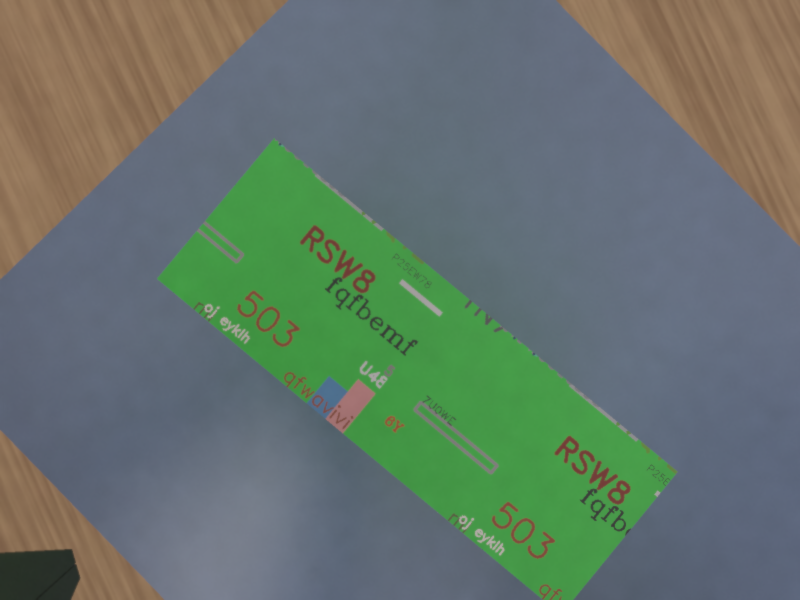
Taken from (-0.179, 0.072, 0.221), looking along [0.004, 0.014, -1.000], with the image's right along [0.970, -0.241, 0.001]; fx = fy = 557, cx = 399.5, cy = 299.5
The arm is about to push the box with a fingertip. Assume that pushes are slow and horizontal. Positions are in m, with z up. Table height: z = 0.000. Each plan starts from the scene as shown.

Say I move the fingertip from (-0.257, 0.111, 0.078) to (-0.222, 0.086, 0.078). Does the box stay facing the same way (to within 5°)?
Yes

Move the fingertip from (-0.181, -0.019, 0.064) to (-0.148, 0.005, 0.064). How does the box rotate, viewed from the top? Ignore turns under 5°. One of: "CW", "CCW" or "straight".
CCW

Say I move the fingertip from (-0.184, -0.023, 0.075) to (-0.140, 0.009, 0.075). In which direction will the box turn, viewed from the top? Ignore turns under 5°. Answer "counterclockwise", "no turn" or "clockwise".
counterclockwise
